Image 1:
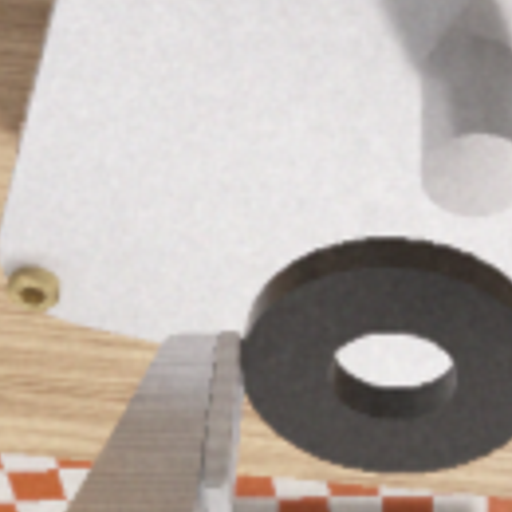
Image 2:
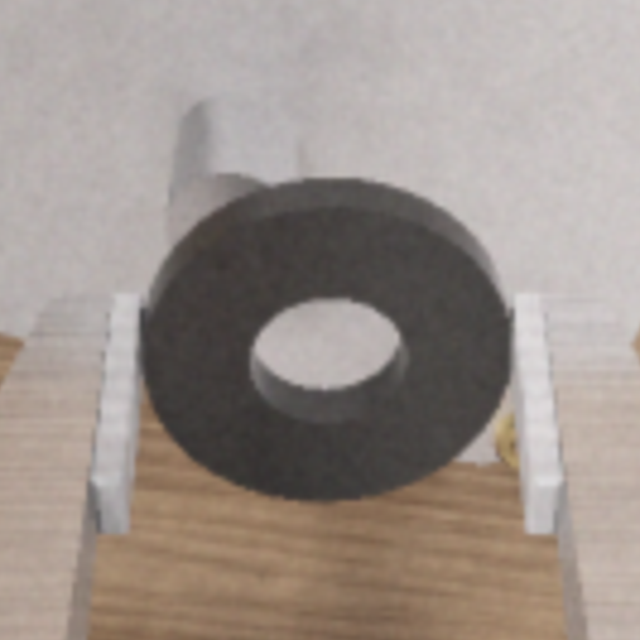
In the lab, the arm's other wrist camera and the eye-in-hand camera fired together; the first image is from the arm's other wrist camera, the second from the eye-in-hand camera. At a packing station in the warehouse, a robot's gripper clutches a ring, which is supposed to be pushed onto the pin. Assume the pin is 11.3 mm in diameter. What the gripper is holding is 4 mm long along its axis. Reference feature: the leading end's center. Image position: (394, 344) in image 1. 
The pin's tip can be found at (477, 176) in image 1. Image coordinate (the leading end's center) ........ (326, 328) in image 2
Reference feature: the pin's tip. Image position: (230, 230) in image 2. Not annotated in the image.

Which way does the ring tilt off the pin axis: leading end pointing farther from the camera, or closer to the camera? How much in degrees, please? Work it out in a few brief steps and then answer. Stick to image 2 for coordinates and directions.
Leading end at (326, 328)
10 mm back along its center line: (332, 410)
If it were straight, that would be at (325, 405)
The difference has a component of 4.9 px farther from the camera
At about 11.03 px/mm, that's 4.9 / 11.03 = 0.4 mm
Its tail end leans asin(0.4 / 10) = 2° that way, so its leading end points closer to the camera
=> Closer, 2°
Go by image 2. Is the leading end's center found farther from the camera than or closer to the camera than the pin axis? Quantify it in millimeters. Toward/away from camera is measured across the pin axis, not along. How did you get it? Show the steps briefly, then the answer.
Image 2: leading end at (326, 328), pin at (230, 230)
Image 1: leading end at (394, 344), pin at (477, 176)
Let g be the gap along the axis, d the offset away from image 2's camera, and s the offset to the right in image 2
s ≈ 8.1 mm
In image 2 it looks 7.0 mm out along the axis: 0.52 g + 0.85 d - 0.04 s = 7.0
In image 1 it looks 15.2 mm out along the axis: 0.69 g - 0.72 d - 0.09 s = 15.2
Solving: g = 19.6 mm, d = -3.4 mm
=> Closer, 3.4 mm
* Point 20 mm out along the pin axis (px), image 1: (484, 327)
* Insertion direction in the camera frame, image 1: [0.00, -0.76, 0.65]
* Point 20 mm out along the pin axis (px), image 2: (220, 364)
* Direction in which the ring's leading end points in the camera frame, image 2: [-0.04, -0.59, 0.80]
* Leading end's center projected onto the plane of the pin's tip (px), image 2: (326, 200)
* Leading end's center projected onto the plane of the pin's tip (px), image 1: (394, 198)
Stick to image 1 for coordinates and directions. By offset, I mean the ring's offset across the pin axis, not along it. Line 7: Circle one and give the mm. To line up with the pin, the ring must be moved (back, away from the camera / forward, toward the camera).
Forward, toward the camera, 2.7 mm
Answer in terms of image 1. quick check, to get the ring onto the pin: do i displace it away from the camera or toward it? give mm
toward the camera, 2.7 mm
